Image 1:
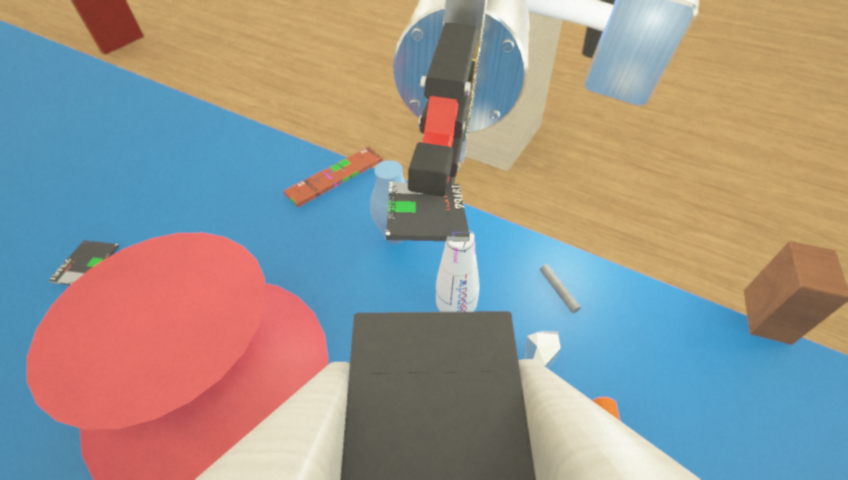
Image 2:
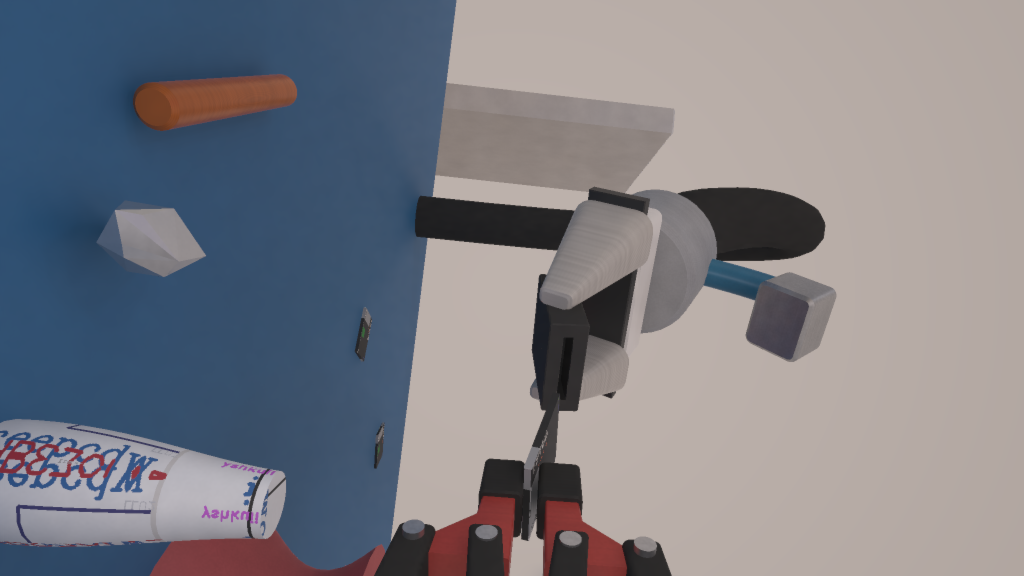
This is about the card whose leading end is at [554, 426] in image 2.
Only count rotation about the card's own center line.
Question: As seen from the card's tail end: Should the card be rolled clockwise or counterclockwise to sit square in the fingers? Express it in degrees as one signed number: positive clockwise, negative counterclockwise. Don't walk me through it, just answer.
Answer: 0
